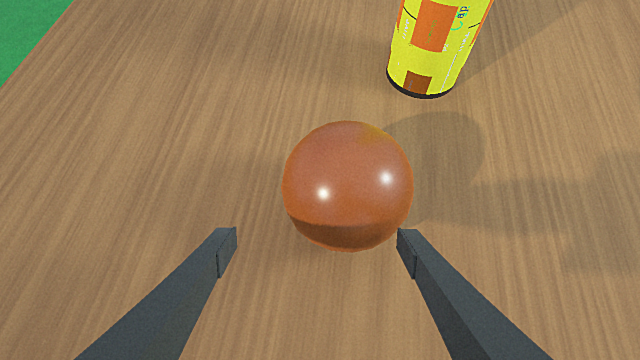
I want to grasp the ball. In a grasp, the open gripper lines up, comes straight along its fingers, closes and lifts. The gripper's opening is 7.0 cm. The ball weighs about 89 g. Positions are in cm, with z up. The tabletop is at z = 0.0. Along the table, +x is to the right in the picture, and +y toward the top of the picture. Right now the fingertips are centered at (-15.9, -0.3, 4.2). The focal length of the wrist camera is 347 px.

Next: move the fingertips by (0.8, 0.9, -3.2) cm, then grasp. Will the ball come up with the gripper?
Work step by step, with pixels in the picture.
Open fingertips: (266, 243) and (398, 244)
Their height above the table: 1.0 cm
Way in: clear.
The fingers overlap it by 1.9 cm from their tips.
They only catch its edge, so the first finger pushes it aside.
Answer: No.
